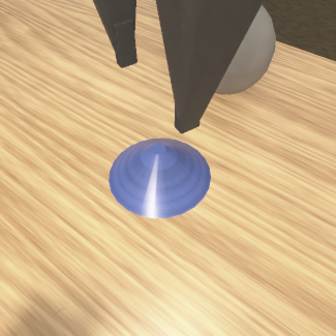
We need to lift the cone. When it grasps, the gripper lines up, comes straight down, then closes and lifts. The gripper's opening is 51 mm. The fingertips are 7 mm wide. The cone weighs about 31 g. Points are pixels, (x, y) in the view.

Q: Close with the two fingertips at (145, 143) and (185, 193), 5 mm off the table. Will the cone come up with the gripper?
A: No
